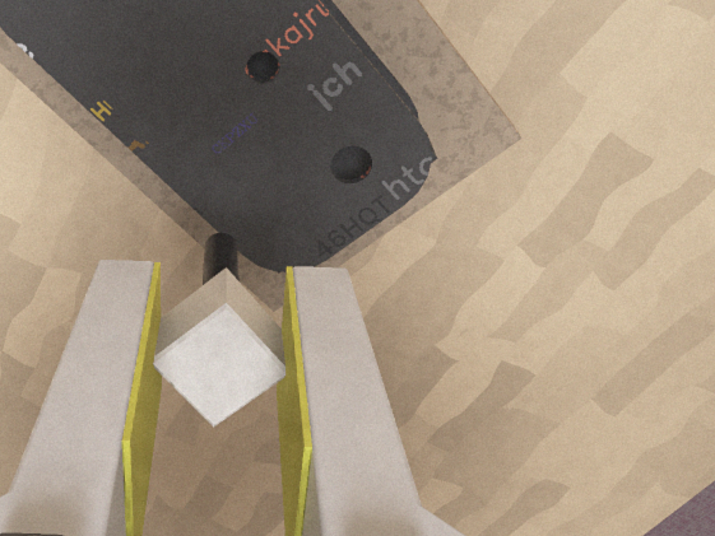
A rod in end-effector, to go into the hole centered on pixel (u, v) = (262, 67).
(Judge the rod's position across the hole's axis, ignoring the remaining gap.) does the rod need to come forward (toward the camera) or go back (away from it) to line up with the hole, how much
forward, 22.2 mm
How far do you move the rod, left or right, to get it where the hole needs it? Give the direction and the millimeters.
8.0 mm right
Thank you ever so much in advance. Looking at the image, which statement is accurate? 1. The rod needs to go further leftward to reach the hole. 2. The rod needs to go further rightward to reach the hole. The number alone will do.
2
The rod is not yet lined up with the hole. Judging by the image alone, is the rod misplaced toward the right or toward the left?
Toward the left
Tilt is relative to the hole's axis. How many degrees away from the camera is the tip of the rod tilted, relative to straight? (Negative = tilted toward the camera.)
11°
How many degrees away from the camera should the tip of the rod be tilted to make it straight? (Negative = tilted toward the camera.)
-11°
